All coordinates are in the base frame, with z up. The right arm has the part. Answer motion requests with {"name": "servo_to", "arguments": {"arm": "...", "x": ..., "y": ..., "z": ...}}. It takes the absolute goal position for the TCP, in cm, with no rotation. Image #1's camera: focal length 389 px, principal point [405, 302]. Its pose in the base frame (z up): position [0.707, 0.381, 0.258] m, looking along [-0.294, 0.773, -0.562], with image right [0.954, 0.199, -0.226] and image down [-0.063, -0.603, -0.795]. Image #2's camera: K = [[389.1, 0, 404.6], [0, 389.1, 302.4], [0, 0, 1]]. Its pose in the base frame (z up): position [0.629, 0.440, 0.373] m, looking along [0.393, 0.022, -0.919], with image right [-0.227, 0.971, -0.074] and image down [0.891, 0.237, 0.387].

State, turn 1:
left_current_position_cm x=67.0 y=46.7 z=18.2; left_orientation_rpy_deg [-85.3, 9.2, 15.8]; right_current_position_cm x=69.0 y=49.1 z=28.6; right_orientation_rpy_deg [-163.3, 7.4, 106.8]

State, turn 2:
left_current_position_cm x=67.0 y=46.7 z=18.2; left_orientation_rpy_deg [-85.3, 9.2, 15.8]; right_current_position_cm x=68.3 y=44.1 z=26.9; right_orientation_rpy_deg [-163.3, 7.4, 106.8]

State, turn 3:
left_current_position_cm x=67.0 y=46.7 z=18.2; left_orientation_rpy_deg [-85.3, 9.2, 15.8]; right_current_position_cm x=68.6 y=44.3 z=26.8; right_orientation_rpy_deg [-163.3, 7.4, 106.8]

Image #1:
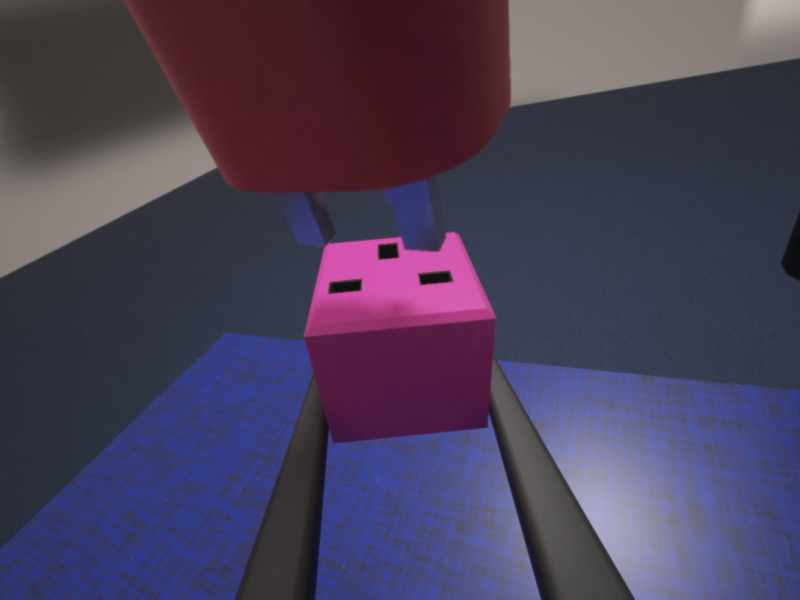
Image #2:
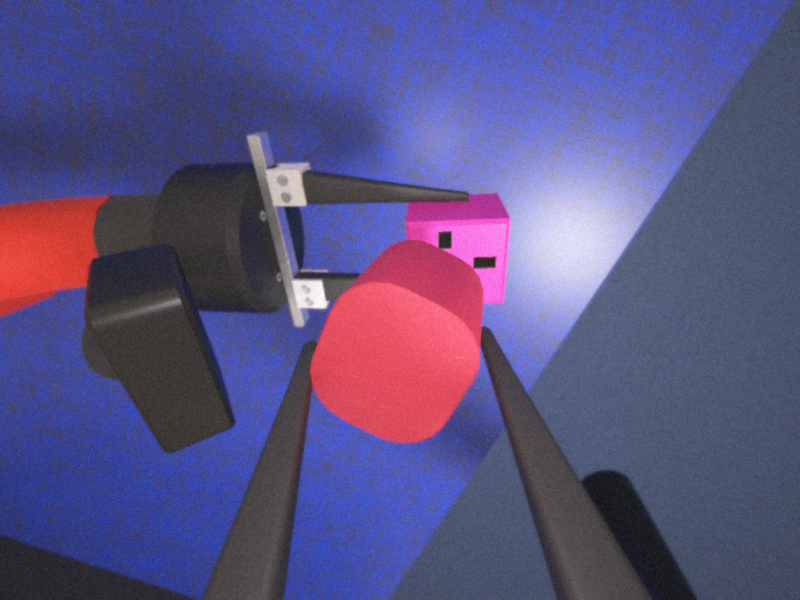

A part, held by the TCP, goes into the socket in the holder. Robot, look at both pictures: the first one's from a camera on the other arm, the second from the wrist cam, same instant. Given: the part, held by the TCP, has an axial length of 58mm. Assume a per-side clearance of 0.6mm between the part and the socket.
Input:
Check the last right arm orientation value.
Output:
[-163.3, 7.4, 106.8]
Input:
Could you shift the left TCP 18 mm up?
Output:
{"name": "servo_to", "arguments": {"arm": "left", "x": 67.0, "y": 46.7, "z": 20.0}}
